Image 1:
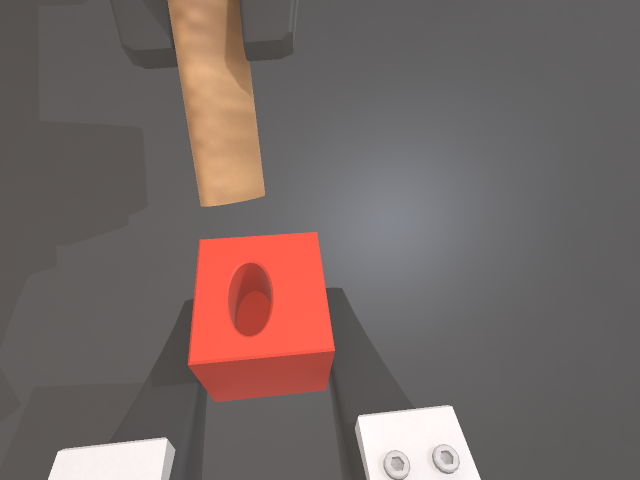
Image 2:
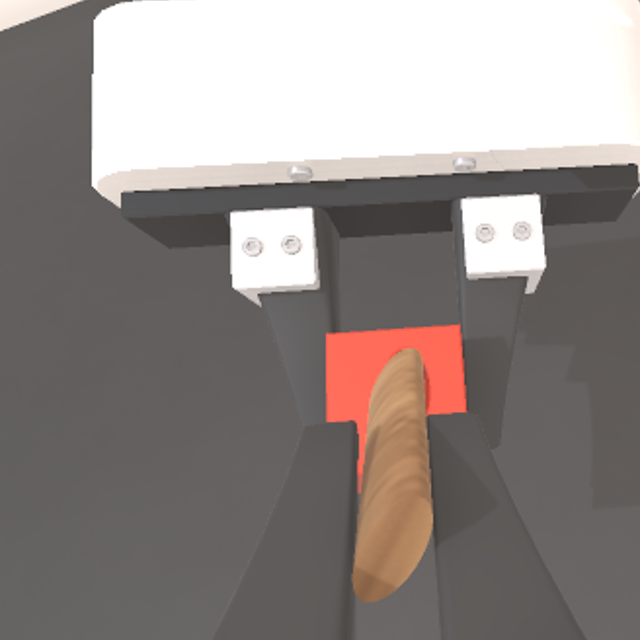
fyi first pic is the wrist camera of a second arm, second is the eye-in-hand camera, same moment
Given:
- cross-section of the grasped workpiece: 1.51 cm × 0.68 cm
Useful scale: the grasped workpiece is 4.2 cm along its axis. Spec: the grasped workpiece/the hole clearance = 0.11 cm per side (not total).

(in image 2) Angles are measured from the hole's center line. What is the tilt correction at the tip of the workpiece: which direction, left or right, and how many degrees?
Right, 6°
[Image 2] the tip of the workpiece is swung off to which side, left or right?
left
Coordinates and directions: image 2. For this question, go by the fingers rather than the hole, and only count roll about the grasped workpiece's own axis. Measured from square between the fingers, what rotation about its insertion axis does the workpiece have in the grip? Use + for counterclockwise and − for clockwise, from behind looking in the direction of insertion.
-28°
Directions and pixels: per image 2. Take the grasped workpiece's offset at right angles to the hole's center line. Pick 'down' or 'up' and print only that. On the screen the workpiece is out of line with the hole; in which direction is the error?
down
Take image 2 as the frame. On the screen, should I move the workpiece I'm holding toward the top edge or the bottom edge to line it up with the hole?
top
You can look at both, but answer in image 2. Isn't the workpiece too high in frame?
No
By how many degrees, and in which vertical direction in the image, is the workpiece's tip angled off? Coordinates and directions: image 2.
40° up
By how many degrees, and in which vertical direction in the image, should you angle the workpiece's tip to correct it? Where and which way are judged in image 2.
40° down
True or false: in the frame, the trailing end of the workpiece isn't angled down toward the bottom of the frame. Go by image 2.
False
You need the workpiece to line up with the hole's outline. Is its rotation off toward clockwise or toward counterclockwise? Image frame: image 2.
It's off toward clockwise.
